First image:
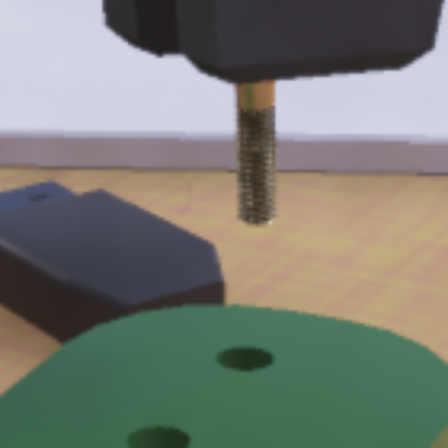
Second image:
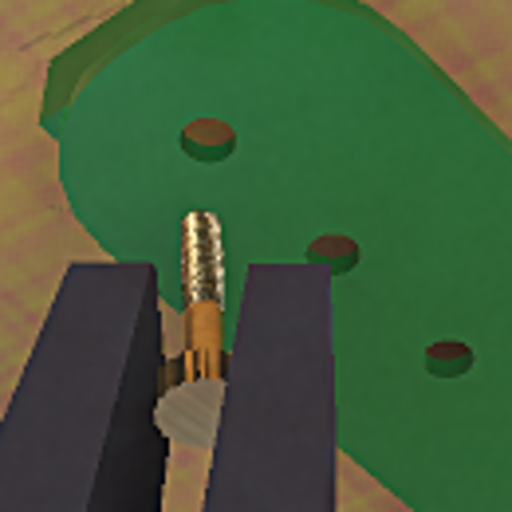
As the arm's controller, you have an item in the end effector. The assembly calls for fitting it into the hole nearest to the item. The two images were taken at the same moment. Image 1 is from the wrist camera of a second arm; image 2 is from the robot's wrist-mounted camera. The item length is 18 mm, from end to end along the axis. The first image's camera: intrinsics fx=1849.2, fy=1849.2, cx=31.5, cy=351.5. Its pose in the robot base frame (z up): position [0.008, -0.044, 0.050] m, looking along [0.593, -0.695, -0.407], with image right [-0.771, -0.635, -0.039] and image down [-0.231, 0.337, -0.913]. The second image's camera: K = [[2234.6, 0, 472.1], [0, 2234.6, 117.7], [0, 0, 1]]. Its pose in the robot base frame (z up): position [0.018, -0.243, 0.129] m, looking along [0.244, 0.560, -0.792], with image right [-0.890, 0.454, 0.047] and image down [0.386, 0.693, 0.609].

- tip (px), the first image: (257, 218)
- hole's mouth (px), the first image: (244, 358)
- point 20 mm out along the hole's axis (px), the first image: (246, 107)
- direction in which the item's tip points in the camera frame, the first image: [0.08, 0.87, 0.48]
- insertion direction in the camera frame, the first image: [0.04, 0.91, 0.41]
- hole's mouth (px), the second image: (208, 140)
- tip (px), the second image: (200, 224)
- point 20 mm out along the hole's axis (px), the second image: (195, 313)
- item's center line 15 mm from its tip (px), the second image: (205, 375)
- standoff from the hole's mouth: 11 mm
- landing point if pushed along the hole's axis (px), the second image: (207, 130)
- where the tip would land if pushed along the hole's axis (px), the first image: (256, 356)
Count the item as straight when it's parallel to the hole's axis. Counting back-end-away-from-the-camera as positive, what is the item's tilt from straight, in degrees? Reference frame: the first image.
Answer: -5 degrees
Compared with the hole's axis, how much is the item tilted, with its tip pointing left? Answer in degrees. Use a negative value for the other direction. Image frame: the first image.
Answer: -2
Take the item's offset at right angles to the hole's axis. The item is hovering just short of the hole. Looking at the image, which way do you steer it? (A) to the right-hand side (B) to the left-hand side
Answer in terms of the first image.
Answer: B
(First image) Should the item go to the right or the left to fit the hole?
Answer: It should go to the left.
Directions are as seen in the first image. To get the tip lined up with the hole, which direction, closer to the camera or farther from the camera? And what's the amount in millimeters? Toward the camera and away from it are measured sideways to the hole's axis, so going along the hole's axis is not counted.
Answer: 0 mm
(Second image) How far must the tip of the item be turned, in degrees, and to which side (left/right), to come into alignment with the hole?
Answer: 4 degrees, right
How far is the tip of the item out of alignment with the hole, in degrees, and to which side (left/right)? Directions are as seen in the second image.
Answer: 4 degrees, left
